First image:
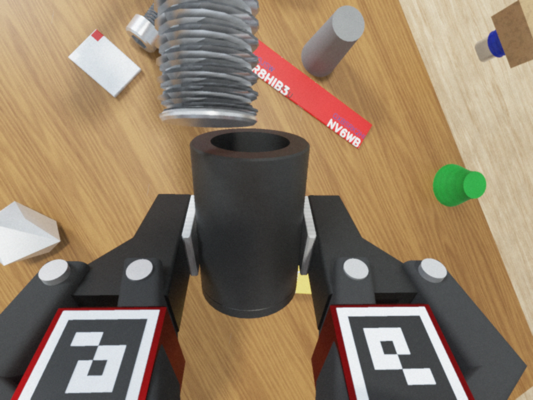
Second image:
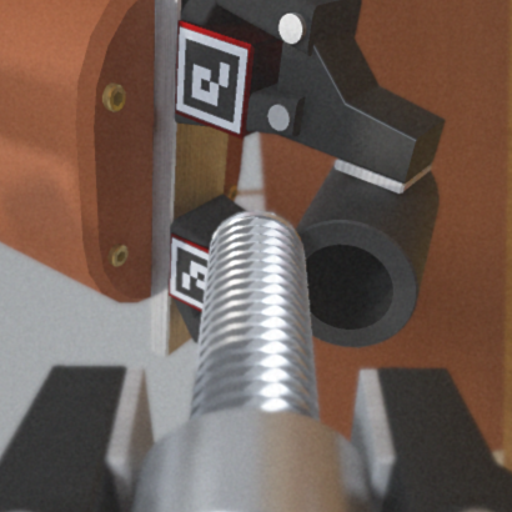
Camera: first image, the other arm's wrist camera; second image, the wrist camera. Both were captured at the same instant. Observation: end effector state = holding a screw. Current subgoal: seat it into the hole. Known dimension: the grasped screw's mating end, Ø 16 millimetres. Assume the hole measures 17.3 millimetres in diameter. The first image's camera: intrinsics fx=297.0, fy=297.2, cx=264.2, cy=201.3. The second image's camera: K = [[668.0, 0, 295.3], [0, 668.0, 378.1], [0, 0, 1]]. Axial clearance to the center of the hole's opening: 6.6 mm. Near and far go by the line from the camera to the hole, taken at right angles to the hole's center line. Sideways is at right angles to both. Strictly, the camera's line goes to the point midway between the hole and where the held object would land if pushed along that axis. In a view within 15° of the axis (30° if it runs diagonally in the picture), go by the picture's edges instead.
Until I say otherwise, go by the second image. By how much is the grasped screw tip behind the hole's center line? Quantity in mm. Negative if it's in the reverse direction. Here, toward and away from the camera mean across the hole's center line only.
-2.5
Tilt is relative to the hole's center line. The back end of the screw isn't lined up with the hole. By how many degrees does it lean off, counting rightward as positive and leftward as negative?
+17°
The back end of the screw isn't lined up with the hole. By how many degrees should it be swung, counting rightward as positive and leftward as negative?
-17°
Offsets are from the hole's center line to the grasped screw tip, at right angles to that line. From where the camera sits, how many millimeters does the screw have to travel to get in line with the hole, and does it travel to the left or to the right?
16.4 mm, to the right
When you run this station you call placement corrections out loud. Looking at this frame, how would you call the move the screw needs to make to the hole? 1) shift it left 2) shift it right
2
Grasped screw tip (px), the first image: (209, 123)
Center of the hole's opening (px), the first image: (250, 140)
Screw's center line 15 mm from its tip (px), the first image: (208, 23)
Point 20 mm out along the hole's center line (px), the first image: (251, 36)
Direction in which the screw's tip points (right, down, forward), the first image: [-0.01, 0.99, 0.15]
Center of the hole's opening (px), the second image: (344, 288)
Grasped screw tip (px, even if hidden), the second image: (256, 251)
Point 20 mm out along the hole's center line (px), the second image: (318, 352)
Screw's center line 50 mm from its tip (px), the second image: (253, 483)
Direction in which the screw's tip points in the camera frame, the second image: [-0.04, -0.65, 0.75]
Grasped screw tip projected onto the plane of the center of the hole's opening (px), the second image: (268, 234)
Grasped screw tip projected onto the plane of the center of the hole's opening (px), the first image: (212, 162)
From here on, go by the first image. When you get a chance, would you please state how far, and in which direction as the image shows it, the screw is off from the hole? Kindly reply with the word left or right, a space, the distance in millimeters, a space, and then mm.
left 7.4 mm
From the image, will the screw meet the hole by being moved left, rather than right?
No
